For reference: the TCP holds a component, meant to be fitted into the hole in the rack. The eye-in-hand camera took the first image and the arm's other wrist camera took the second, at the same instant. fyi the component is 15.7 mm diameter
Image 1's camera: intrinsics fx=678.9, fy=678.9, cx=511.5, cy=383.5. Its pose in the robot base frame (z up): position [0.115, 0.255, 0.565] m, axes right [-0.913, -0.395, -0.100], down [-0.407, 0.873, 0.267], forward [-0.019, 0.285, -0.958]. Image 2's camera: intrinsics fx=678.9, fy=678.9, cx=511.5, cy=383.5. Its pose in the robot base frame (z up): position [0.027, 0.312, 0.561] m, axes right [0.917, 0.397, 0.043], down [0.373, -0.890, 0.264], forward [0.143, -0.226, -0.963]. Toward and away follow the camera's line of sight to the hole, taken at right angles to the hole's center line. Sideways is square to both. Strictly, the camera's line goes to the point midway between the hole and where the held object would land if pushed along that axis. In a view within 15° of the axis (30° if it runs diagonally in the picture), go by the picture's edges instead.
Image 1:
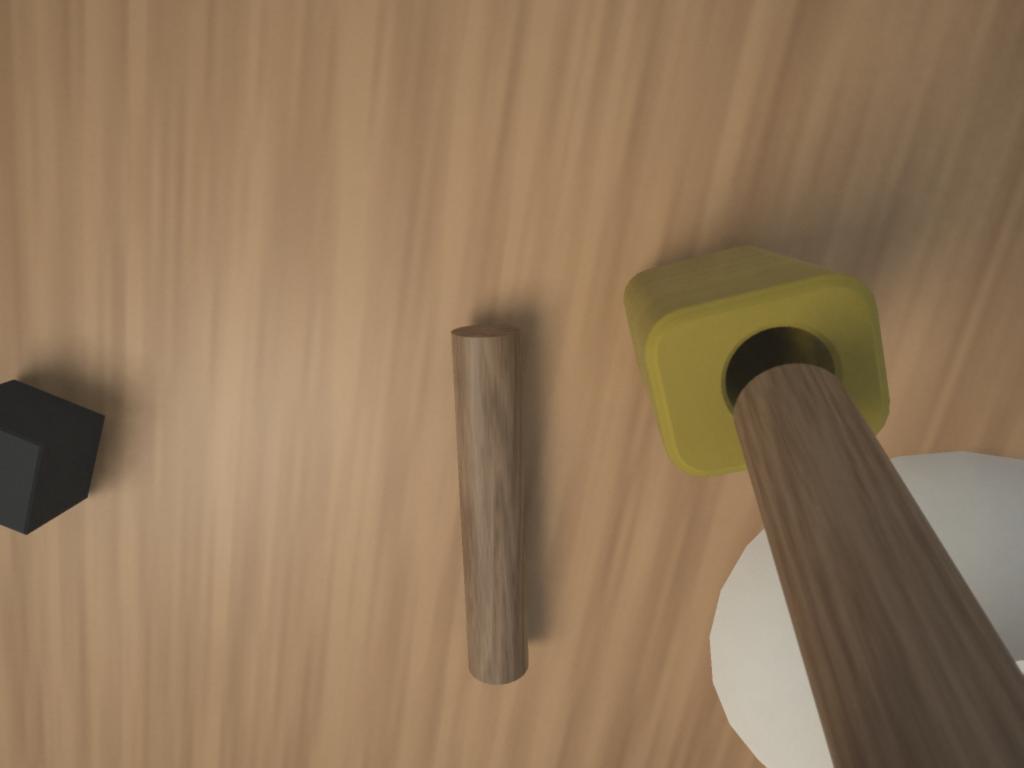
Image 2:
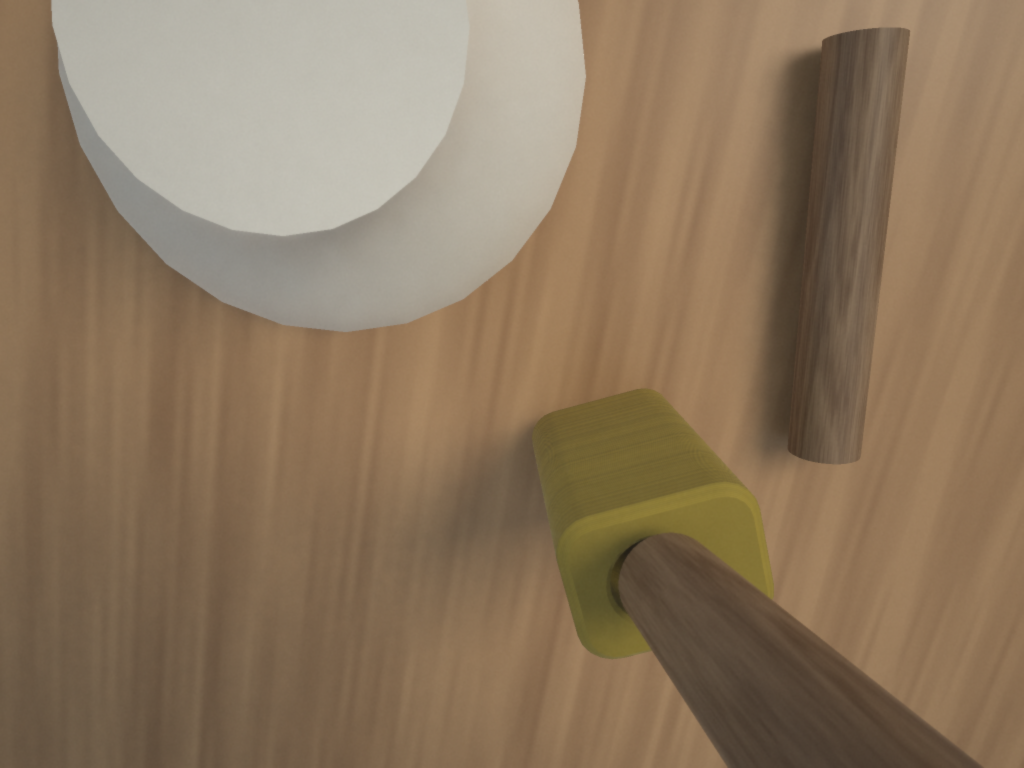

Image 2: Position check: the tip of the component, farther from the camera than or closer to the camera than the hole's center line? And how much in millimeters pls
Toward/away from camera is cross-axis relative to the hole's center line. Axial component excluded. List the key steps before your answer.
Image 2: tip at [668, 582], hole at [659, 582]
Image 1: tip at [790, 412], hole at [781, 380]
Let g be the gap along the axis, d the offset away from image 2's camera, and s the offset to the right in image 2
s ≈ 1.3 mm
In image 2 it looks 0.6 mm out along the axis: 0.57 g + 0.82 d - 0.01 s = 0.6
In image 1 it looks 4.2 mm out along the axis: 0.37 g - 0.86 d - 0.36 s = 4.2
Solving: g = 5.5 mm, d = -3.1 mm
Answer: Closer, 3.1 mm
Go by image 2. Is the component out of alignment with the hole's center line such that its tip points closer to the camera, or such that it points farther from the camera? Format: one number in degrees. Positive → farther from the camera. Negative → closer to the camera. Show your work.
Tip at [668, 582]
30 mm back along its center line: [753, 675]
If it were straight, that would be at [740, 730]
The difference has a component of 39.5 px closer to the camera
At about 7.39 px/mm, that's 39.5 / 7.39 = 5.3 mm
Its back end leans asin(5.3 / 30) = 10° that way, so its tip points farther from the camera
Answer: 10
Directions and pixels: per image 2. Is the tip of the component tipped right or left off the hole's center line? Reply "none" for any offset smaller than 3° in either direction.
Left
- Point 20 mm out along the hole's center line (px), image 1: [827, 423]
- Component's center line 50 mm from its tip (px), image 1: [933, 735]
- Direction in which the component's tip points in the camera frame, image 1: [0.14, -0.47, 0.87]
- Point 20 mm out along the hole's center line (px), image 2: [696, 663]
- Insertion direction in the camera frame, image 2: [-0.04, -0.26, 0.96]
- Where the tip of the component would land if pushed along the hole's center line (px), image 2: [659, 564]
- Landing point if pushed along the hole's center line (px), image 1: [779, 401]
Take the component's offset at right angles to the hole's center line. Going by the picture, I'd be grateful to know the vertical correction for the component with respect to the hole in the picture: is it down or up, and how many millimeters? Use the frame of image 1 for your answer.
Up, 3.3 mm
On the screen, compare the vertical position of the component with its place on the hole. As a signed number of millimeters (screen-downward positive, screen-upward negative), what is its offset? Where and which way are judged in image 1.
+3.3 mm
